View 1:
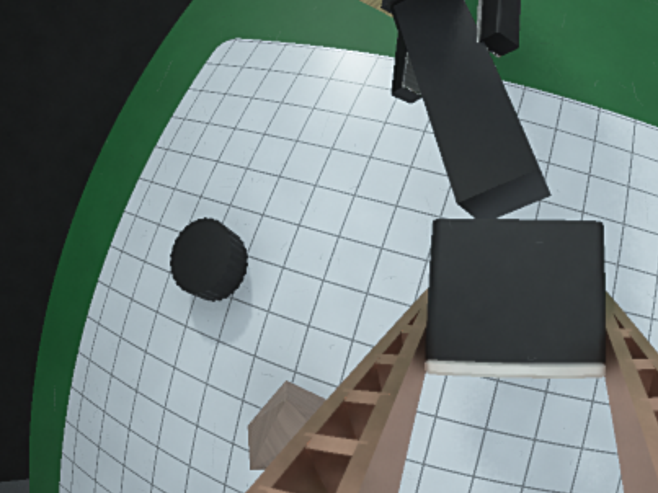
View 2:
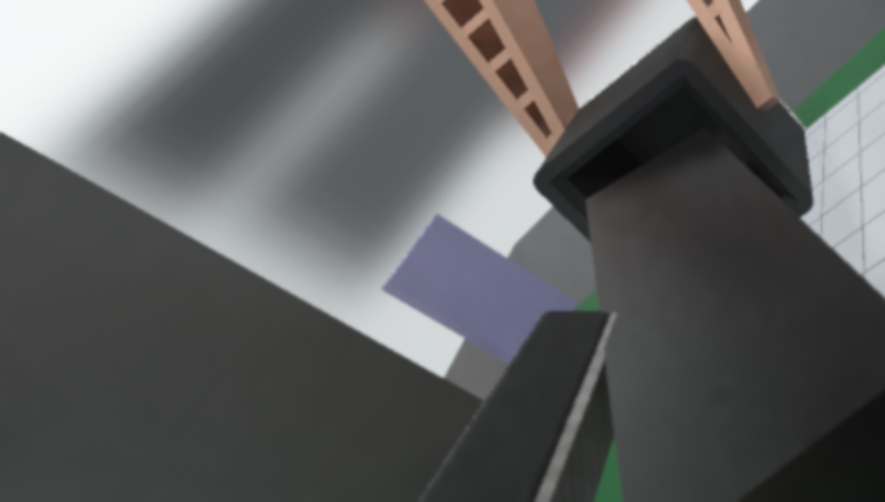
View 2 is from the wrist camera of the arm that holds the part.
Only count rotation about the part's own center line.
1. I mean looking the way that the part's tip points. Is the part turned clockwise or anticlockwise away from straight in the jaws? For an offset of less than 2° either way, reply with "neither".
anticlockwise
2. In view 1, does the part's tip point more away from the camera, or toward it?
toward
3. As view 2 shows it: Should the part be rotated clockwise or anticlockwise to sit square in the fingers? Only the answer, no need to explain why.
clockwise
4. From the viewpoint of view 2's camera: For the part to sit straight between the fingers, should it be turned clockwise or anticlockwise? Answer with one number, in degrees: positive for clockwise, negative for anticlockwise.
29
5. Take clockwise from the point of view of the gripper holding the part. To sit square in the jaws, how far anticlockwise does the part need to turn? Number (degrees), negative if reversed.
-29
